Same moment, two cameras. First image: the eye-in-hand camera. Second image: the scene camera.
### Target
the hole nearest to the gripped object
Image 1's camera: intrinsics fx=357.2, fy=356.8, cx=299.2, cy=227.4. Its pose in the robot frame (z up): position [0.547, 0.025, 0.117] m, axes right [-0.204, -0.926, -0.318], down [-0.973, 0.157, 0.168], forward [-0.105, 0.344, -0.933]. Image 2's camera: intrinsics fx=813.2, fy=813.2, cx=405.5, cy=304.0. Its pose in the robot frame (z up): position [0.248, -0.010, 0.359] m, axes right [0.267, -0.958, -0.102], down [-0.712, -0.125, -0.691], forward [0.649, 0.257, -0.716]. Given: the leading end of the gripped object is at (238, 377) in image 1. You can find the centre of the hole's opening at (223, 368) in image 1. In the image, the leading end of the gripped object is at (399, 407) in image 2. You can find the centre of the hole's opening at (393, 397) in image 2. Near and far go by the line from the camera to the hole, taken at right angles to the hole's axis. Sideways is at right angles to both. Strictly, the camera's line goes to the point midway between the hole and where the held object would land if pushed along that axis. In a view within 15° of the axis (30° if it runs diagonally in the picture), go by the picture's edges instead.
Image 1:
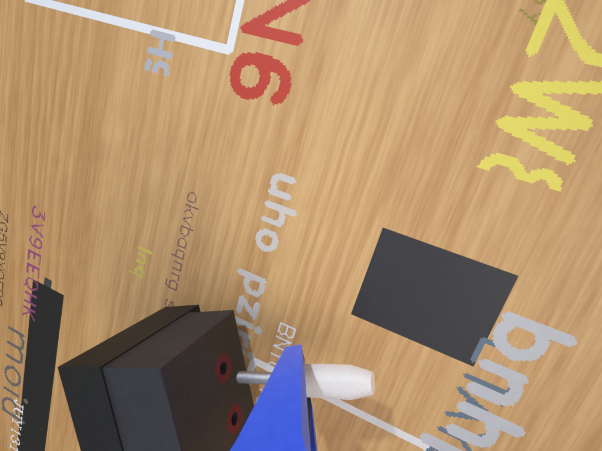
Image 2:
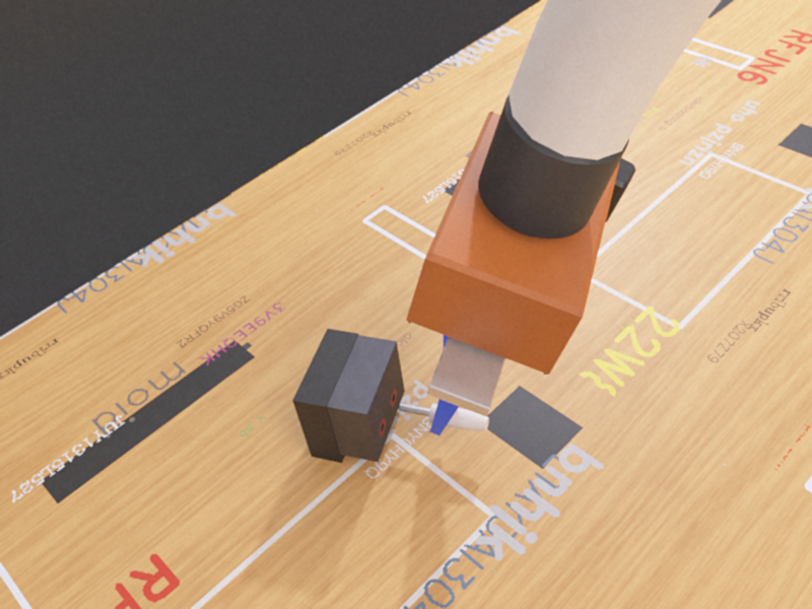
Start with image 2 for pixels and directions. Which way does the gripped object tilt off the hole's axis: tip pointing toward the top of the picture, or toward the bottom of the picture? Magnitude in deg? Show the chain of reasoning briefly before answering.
Tip at (399, 407)
30 mm back along its center line: (453, 417)
If it were straight, that would be at (454, 417)
The difference has a component of 0.3 px toward the bottom of the picture
At about 1.95 px/mm, that's 0.3 / 1.95 = 0.2 mm
Its tail end leans asin(0.2 / 30) = 0° that way
Answer: 0°
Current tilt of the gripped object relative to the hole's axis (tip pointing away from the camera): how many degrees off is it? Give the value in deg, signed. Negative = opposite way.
2
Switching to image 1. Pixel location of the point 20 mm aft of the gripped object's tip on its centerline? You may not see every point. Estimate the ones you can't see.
(290, 379)
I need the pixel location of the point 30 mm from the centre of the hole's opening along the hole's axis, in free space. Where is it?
(302, 368)
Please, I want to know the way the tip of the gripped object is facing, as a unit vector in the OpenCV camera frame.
[-0.93, 0.11, 0.36]
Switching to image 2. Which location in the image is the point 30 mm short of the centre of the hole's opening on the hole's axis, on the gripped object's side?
(448, 407)
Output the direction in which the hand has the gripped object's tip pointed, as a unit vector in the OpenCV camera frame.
[-0.94, -0.14, 0.30]
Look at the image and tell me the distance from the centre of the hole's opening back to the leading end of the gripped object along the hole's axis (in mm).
4.3
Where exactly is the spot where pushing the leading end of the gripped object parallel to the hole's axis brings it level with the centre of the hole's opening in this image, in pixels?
(391, 405)
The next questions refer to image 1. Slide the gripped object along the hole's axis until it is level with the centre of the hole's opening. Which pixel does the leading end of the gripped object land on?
(227, 376)
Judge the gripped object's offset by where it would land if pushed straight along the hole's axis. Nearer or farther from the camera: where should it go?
nearer
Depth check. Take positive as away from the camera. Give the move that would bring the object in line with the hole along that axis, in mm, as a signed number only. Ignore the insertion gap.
-3.3
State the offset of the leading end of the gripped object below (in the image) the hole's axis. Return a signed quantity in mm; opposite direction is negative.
2.8
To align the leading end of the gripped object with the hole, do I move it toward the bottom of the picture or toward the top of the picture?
Up
